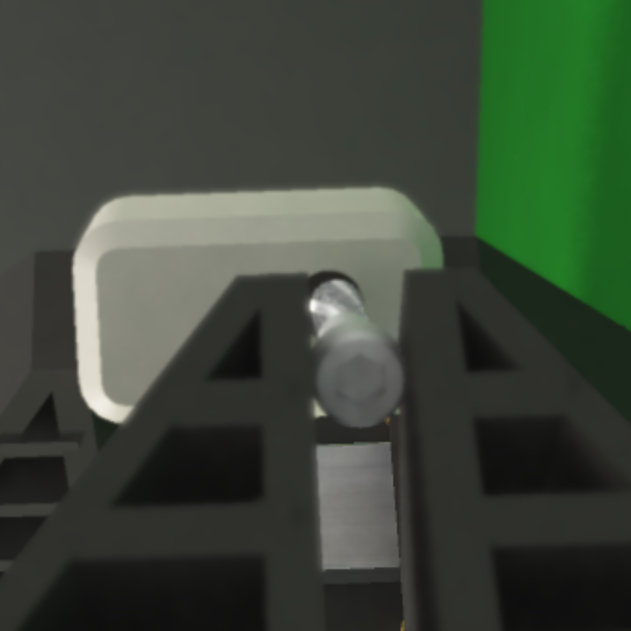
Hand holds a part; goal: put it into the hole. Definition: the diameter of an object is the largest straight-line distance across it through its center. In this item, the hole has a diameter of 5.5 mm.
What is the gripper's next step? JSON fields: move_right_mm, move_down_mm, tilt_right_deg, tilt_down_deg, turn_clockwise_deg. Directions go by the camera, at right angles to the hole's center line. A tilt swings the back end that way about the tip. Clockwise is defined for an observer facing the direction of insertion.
{"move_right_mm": -0.5, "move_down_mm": 0.2, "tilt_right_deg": 0, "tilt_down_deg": 0, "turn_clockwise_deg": 0}
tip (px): x=335, y=304
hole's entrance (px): x=328, y=305
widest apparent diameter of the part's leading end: 51 px
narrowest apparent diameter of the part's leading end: 50 px
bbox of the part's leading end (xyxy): [310, 279, 361, 329]
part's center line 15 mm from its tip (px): x=348, y=345
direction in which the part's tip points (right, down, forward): [-0.02, -0.19, 0.98]
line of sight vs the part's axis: 11°
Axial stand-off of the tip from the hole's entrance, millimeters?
Can't tell exactly from nearly end-on: roughly 0 to 11 mm. A look from the side would settle it.
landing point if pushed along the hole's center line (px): x=335, y=302
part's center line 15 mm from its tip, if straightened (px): x=348, y=345
